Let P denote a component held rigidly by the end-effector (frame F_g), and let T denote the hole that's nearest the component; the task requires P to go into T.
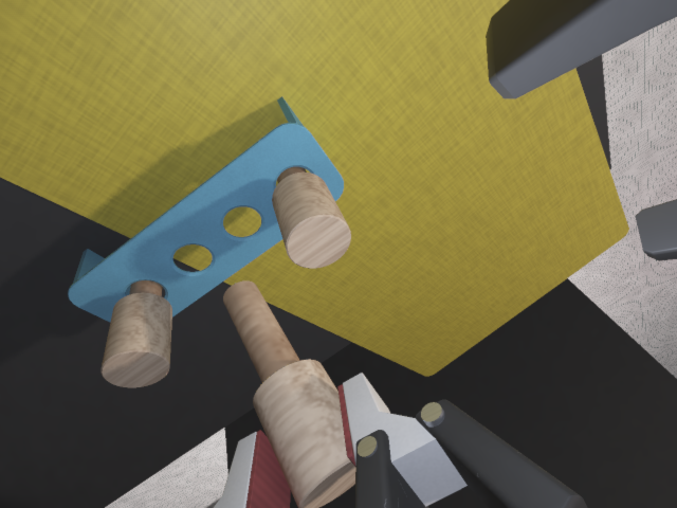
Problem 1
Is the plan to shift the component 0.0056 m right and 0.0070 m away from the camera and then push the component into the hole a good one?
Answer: Not yet. That move goes the wrong way. Swing the component's rear end 14° left, pivoting on its tip. Shift the component 0.0056 m right and 0.0070 m towards the camera. Then push it straight in.
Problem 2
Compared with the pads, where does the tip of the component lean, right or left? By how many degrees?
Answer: Left, 11°
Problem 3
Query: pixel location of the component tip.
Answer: (239, 292)
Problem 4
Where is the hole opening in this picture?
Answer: (242, 223)
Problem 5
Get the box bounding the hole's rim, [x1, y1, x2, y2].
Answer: [223, 207, 261, 238]
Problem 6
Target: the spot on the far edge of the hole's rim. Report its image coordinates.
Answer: (245, 238)
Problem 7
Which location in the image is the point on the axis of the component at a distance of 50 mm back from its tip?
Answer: (296, 400)
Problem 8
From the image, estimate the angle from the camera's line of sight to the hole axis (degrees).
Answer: 35°
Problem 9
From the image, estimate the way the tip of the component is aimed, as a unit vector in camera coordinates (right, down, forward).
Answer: [-0.51, -0.59, 0.62]
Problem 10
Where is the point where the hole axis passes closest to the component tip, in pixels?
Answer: (252, 277)
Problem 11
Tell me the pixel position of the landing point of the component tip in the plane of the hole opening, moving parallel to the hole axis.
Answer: (232, 238)
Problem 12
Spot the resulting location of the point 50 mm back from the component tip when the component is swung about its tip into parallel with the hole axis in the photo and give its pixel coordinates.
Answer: (255, 412)
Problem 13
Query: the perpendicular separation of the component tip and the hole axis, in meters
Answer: 0.0090 m
